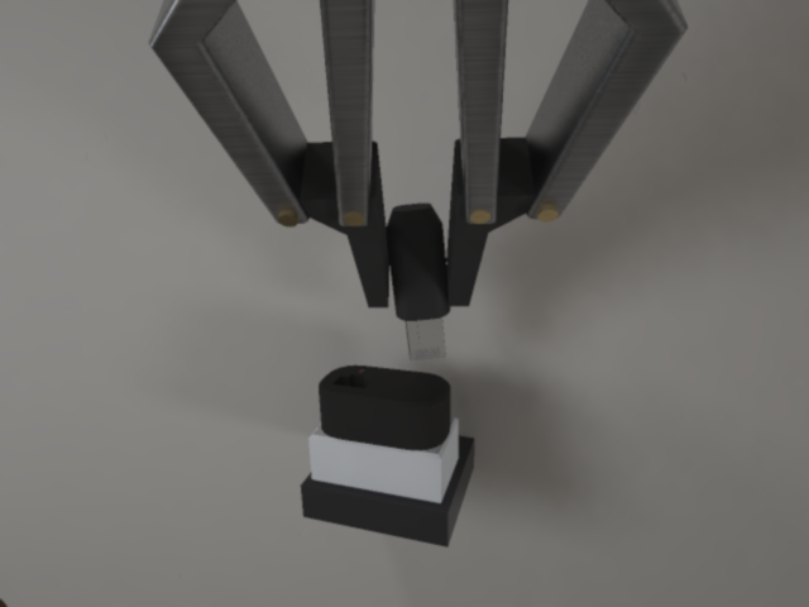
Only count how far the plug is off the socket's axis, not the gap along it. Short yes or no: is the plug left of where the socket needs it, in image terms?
No

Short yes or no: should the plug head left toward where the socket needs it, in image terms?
Yes

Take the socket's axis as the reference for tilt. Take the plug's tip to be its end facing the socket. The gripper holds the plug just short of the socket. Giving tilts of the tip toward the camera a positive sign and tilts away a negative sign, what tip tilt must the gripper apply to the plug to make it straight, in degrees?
+4.8°

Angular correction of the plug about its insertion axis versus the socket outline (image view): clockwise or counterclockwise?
clockwise

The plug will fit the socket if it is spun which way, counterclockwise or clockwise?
clockwise

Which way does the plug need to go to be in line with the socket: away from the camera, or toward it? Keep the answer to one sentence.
It needs to go away from the camera.

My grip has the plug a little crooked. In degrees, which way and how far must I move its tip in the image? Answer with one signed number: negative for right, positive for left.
5.3°
